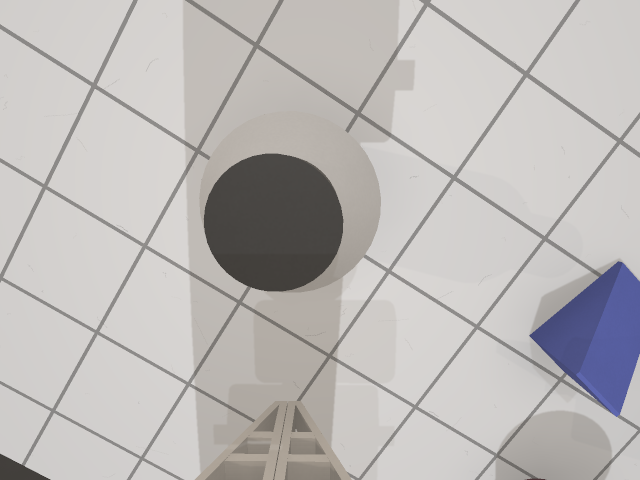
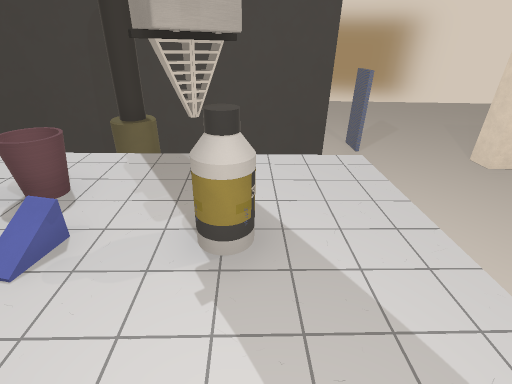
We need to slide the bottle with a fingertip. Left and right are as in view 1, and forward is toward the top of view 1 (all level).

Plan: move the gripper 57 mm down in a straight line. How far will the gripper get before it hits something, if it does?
All the way
